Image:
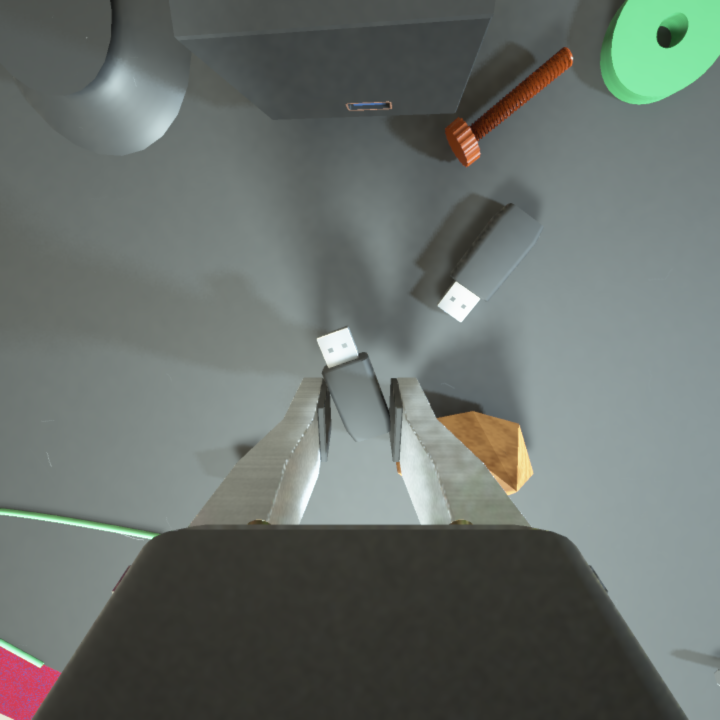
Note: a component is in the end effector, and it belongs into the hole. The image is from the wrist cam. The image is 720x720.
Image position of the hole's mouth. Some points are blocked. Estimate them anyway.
[369, 106]
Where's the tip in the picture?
[332, 331]
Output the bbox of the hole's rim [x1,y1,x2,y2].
[346, 102, 390, 110]
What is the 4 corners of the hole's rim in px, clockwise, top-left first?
[346, 104], [389, 102], [390, 108], [349, 110]
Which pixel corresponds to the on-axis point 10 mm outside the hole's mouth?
[368, 145]
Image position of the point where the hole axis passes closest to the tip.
[365, 328]
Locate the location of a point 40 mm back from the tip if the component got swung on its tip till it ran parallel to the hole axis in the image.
[334, 427]
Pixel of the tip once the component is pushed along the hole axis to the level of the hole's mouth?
[326, 99]
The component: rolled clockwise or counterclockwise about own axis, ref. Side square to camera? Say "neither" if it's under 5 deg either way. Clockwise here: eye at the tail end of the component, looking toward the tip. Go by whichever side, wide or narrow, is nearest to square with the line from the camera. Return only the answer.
Counterclockwise
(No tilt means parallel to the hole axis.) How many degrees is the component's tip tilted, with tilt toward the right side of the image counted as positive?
-20°
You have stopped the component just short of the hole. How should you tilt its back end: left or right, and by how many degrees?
Left, 20°
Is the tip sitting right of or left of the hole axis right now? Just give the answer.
Left
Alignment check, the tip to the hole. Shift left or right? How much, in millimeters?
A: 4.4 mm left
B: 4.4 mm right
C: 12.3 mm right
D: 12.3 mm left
C
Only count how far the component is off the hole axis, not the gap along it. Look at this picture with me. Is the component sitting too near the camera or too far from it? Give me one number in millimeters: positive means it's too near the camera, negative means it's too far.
+4.8 mm
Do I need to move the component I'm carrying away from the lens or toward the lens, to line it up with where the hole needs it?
I need to move it away from the lens.
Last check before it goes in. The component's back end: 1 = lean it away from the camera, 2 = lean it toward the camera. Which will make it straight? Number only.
1
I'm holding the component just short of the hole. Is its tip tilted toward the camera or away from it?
Away from the camera.
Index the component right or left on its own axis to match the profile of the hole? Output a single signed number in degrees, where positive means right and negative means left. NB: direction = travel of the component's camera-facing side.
-8
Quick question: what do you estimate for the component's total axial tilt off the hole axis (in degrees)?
21 deg
